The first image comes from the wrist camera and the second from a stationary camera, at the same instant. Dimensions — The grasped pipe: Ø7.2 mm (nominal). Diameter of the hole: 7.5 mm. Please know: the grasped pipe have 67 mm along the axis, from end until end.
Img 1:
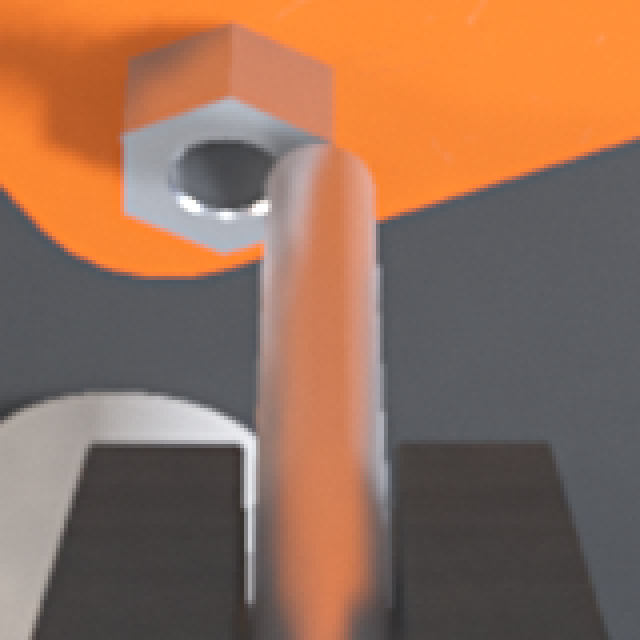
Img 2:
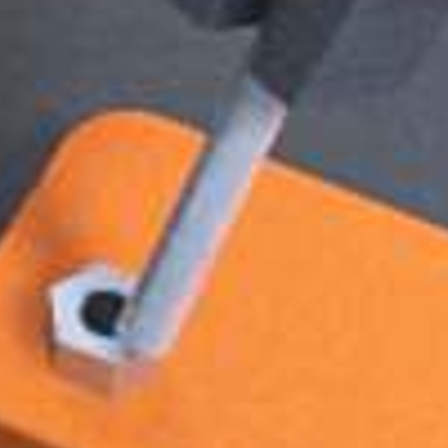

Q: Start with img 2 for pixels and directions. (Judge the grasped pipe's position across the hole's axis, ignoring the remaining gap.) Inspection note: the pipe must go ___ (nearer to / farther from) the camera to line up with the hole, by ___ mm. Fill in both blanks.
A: Farther from, 4 mm

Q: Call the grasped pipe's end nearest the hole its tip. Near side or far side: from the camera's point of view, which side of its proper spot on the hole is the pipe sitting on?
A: Near side

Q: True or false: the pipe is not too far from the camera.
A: True

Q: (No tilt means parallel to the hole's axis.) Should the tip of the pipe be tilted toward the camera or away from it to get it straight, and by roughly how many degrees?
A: Away from the camera, 15°

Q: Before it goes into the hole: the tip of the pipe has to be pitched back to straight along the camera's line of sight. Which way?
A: Away from the lens

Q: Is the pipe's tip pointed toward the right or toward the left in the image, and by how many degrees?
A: Toward the left, 15°

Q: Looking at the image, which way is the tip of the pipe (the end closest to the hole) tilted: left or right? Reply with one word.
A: left

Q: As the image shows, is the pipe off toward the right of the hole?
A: Yes

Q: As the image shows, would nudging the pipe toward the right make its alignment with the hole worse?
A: Yes

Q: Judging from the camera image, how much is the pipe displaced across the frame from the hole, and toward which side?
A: 5 mm toward the right
